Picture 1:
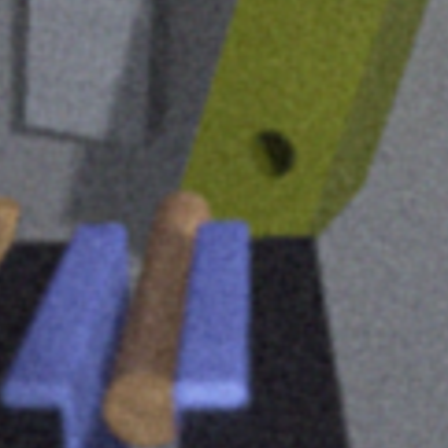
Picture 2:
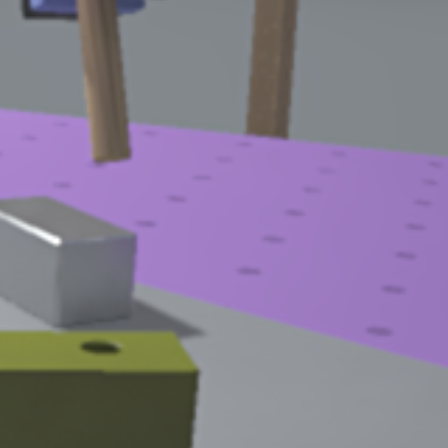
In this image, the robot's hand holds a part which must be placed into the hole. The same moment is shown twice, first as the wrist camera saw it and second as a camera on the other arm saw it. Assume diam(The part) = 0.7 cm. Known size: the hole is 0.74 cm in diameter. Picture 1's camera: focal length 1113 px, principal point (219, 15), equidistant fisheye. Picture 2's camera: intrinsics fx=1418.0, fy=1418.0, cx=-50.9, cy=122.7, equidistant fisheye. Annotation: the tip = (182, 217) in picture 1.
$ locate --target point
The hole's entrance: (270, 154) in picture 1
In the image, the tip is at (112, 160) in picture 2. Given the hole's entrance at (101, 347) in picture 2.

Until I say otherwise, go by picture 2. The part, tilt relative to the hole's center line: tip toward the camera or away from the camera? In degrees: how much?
Toward, 17°

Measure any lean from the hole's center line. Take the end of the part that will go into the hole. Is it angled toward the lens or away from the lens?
Toward the lens

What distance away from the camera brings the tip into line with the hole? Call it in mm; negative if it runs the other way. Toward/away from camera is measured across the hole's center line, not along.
0.4

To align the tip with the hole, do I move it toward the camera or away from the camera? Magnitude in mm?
Away, 0.4 mm

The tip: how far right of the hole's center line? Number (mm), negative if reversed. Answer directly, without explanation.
-0.5

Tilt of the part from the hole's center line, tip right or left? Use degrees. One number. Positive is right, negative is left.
9
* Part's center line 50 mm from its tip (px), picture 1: (146, 407)
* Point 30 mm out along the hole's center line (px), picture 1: (196, 212)
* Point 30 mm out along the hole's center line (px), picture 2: (113, 184)
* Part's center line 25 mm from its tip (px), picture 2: (98, 20)
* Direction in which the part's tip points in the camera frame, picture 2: [0.08, 0.99, -0.15]
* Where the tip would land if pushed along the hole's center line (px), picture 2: (99, 347)
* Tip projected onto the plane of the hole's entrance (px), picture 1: (269, 151)

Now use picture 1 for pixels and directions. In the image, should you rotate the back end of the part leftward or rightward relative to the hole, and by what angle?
Leftward, 19°

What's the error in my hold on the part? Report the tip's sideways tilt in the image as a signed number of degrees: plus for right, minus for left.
-19°
